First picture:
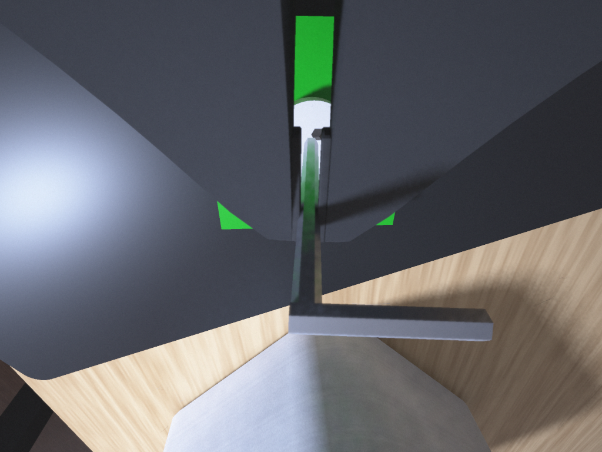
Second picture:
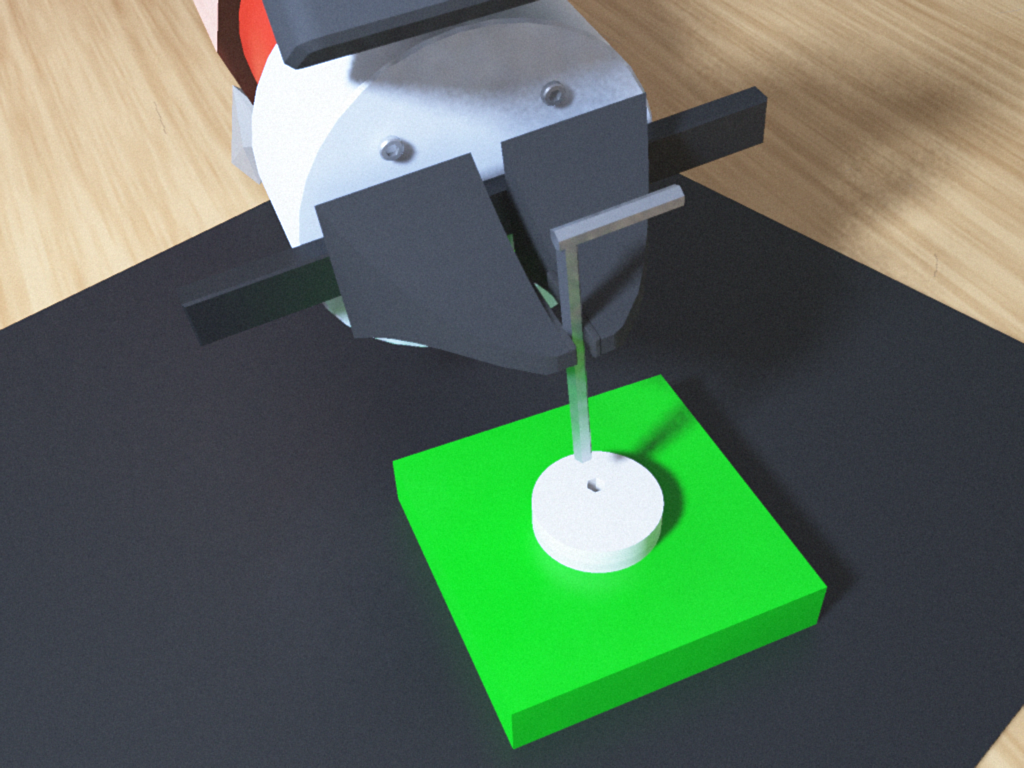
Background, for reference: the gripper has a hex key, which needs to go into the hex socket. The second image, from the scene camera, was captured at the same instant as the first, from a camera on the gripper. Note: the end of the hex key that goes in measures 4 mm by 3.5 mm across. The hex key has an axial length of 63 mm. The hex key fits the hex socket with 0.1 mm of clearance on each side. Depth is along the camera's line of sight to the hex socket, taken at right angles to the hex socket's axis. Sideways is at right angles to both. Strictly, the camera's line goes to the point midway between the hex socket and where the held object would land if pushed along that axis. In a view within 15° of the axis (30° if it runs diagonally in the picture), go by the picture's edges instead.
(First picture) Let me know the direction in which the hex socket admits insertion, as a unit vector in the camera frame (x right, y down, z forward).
[-0.07, -0.53, 0.85]
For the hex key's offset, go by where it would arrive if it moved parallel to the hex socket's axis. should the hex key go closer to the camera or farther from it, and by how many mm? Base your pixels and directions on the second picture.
farther from the camera, 1.3 mm
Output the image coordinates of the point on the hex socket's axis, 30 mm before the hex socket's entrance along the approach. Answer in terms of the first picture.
(332, 168)
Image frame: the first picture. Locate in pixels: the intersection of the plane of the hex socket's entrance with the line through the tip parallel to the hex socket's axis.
(308, 134)
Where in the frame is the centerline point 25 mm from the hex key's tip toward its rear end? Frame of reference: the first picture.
(310, 183)
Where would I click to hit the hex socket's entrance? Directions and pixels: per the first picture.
(317, 134)
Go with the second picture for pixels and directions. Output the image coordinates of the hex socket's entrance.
(595, 484)
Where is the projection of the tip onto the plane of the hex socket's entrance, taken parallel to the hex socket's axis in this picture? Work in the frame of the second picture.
(582, 488)
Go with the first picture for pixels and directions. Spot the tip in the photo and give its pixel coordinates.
(311, 143)
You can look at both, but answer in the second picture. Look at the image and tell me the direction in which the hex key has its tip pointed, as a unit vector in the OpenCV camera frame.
[0.09, 0.65, 0.75]
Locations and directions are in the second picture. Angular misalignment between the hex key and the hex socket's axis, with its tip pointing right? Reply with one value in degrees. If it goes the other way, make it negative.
+4
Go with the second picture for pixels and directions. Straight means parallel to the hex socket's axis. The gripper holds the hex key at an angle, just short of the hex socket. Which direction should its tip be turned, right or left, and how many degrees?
Left, 4 degrees
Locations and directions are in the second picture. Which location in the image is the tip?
(583, 456)
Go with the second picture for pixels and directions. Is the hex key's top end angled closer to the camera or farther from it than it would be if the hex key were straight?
It's angled closer to the camera.
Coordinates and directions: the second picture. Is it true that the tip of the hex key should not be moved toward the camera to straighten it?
No
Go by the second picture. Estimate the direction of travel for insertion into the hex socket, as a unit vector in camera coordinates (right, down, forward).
[0.02, 0.73, 0.69]
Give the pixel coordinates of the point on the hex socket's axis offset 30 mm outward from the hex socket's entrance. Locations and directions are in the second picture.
(599, 384)
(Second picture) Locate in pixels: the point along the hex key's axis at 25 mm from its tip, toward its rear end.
(577, 377)
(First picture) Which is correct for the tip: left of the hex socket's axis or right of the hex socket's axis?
Left
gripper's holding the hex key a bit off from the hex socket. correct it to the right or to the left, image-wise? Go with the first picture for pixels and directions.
to the right
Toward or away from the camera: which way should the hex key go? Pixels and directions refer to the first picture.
Away from the camera
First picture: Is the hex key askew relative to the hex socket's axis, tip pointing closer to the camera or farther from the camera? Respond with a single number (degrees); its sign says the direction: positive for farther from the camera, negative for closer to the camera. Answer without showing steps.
-1
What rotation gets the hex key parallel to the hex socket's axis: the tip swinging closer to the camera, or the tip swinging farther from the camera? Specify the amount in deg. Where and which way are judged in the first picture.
1 degree farther
